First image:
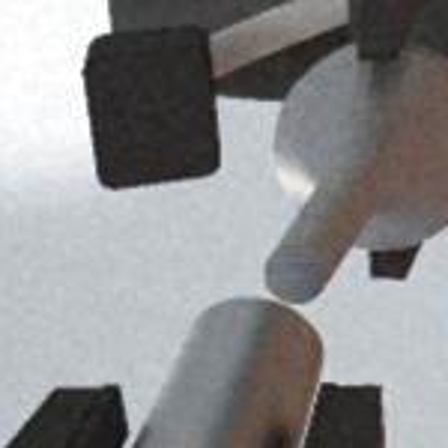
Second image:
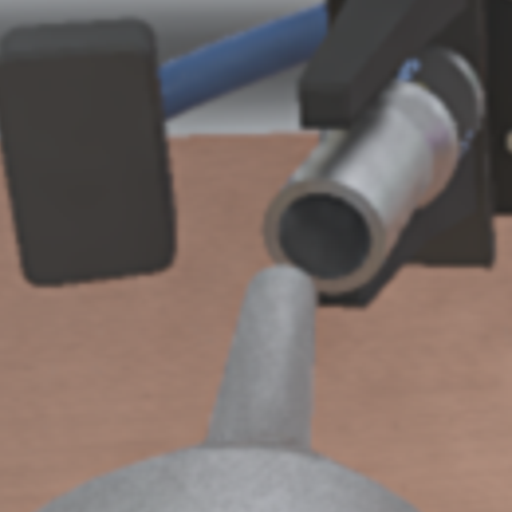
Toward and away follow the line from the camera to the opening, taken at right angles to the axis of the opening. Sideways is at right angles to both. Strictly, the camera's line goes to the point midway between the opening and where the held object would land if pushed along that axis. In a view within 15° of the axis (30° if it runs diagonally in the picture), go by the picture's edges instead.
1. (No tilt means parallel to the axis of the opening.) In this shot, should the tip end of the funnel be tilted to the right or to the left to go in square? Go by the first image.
It should be tilted to the right.
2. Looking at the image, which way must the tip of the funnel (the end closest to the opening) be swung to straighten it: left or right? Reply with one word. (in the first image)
right
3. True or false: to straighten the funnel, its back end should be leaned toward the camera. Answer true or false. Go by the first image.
true
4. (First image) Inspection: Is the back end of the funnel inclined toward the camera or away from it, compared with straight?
The back end is inclined 13.5° away from the camera.
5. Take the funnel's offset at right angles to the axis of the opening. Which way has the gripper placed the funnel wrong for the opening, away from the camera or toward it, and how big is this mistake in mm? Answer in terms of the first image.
Toward the camera, 2 mm.
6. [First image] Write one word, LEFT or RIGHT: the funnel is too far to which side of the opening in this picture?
RIGHT
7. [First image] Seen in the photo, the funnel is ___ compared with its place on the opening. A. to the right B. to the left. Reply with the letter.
A
